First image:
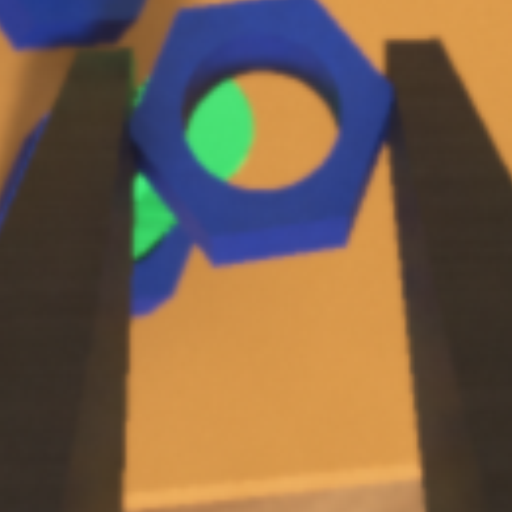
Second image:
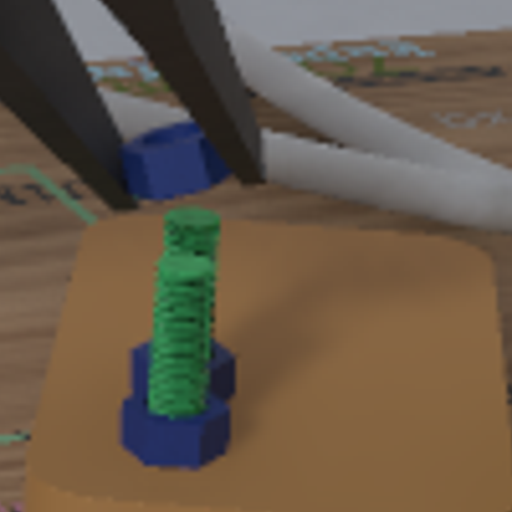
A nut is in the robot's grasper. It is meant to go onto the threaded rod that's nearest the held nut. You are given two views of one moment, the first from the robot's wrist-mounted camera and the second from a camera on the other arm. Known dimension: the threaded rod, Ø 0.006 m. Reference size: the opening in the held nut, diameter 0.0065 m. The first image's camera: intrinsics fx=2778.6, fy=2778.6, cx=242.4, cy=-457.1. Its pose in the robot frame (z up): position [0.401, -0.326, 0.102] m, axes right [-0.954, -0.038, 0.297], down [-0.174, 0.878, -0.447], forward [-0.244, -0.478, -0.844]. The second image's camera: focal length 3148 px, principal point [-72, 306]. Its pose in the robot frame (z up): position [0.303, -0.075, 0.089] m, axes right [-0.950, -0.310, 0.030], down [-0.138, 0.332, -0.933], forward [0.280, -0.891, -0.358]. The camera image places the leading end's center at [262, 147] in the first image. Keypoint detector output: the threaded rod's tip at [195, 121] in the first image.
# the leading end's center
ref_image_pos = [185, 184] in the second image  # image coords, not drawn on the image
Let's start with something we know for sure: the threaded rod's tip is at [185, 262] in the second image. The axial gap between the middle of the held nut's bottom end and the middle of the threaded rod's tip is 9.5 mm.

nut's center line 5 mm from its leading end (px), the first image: [261, 111]
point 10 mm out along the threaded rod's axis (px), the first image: [261, 58]
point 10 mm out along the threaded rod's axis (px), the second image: [191, 167]
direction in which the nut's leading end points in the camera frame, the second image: [0.27, 0.93, 0.25]
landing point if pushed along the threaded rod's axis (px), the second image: [180, 275]
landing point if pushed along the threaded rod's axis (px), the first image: [199, 202]

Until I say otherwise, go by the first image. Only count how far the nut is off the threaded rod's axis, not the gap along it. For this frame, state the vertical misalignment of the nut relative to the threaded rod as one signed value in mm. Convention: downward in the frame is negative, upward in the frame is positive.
-3.7 mm

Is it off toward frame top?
No

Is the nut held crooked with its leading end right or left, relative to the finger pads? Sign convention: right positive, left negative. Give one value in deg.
0

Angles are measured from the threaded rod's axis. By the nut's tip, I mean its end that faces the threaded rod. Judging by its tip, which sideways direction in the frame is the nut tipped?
Right

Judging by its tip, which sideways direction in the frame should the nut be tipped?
Left

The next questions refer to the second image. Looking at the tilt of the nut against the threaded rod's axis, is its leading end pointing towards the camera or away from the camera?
towards
